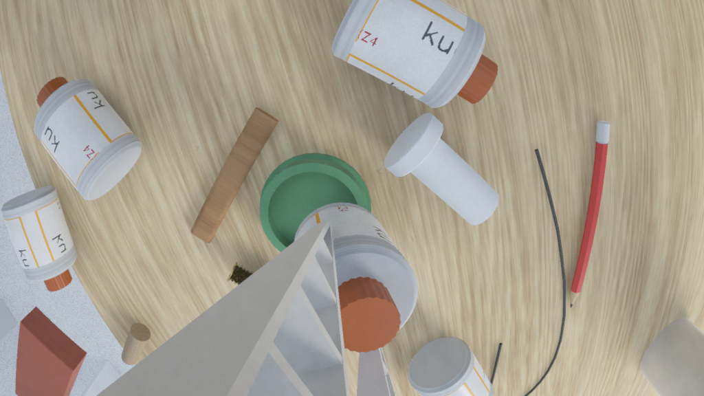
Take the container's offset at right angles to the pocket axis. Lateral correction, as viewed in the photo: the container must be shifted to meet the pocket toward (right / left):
Left

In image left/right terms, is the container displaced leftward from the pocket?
No

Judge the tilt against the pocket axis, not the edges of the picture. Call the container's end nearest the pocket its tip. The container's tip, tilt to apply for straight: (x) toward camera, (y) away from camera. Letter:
x

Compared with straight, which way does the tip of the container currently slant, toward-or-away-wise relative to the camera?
Away from the camera

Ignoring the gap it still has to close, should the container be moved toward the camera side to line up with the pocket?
Yes

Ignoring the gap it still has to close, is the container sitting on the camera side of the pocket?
No

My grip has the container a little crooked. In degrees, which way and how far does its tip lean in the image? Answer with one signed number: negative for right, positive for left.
8°

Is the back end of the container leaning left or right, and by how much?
Right, 8°
